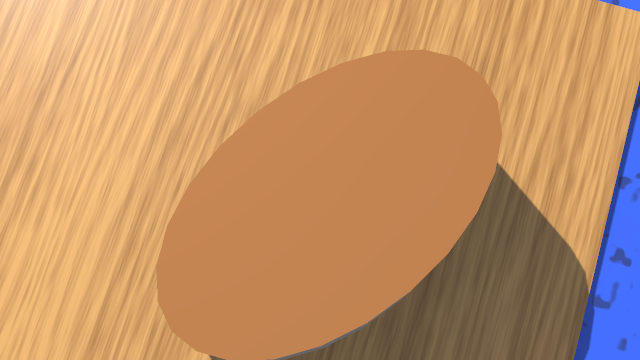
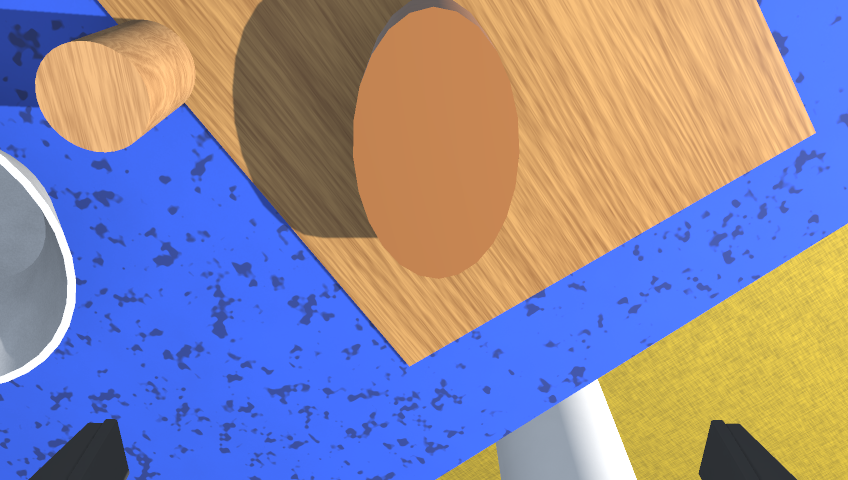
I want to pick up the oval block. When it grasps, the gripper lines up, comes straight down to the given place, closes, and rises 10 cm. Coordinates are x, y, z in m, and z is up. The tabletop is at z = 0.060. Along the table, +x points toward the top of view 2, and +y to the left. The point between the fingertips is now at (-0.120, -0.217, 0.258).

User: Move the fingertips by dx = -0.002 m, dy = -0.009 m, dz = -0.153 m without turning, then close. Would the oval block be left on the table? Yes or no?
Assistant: Yes
